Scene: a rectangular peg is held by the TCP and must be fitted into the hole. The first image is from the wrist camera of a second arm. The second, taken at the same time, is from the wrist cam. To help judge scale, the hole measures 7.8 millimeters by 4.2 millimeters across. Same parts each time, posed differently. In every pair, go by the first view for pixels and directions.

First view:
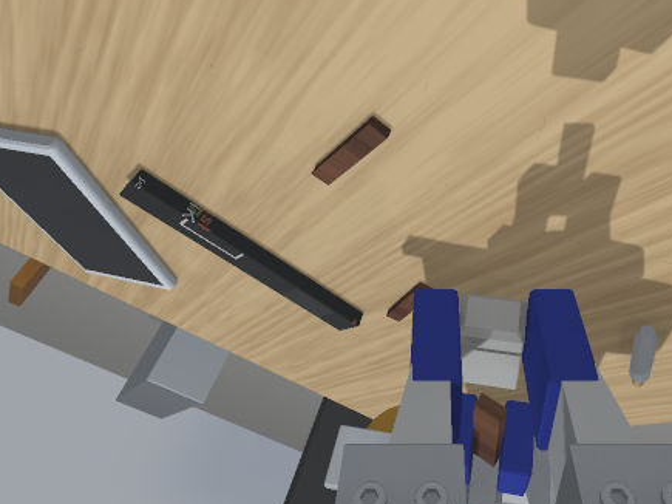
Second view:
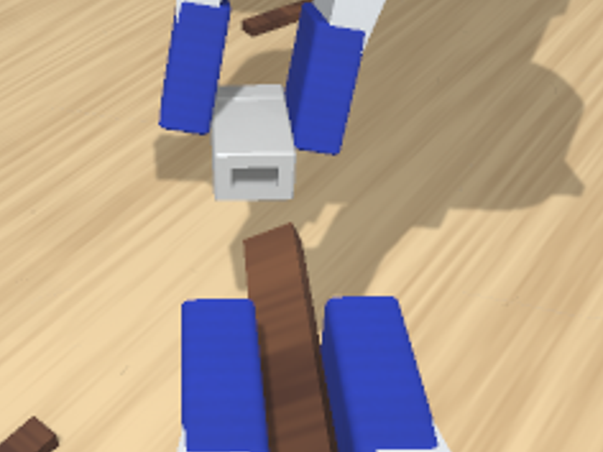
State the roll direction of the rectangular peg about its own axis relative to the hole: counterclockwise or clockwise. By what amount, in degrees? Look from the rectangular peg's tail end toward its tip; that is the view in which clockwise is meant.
counterclockwise, 25°

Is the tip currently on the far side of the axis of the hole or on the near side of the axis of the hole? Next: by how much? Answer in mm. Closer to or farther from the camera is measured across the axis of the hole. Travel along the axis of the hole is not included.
near side, 2 mm

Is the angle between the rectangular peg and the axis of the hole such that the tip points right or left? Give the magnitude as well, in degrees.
0°

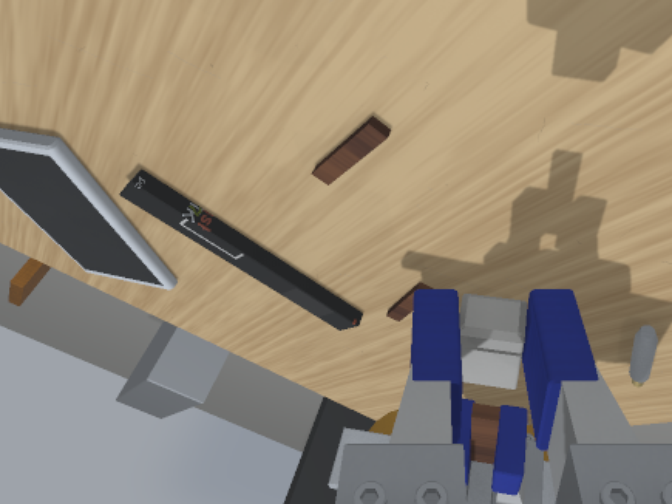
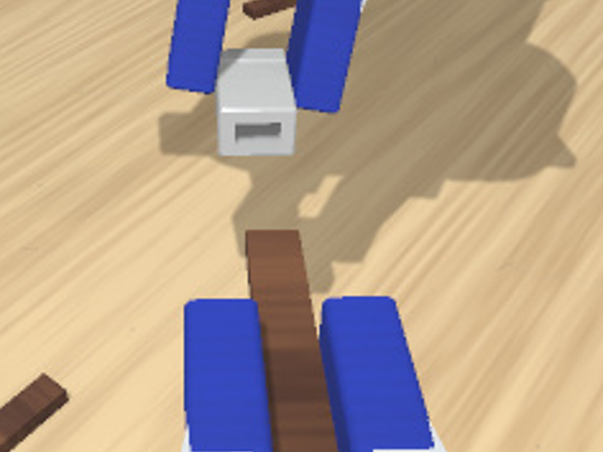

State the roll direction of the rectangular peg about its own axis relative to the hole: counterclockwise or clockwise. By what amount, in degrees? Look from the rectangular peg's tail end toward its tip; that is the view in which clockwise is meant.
0°

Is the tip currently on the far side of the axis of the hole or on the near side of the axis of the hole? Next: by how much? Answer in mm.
0 mm

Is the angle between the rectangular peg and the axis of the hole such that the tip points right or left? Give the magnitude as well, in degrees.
0°

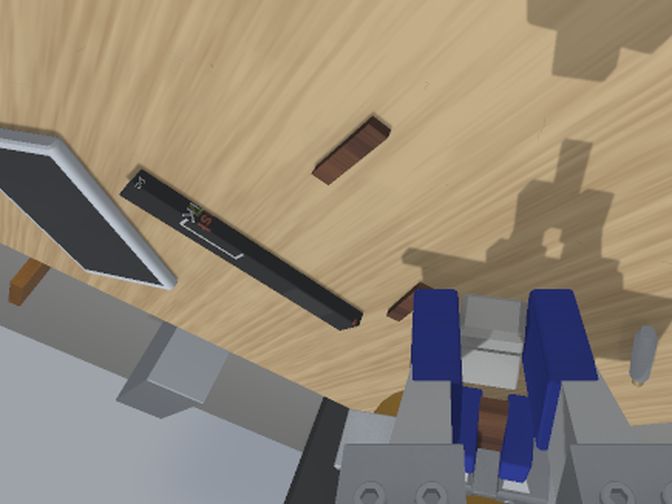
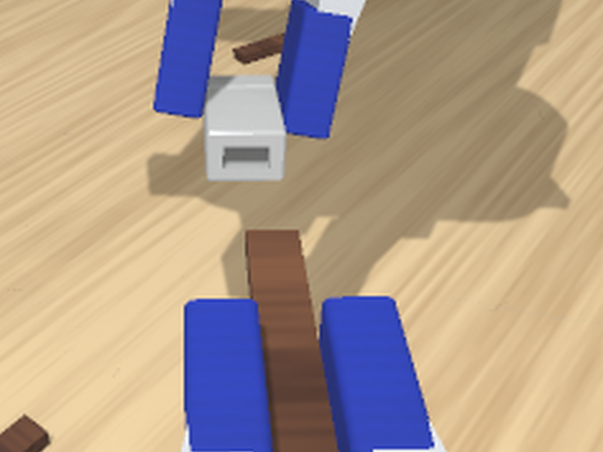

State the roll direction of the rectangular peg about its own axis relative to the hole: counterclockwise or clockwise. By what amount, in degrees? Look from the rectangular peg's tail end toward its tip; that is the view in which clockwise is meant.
counterclockwise, 1°
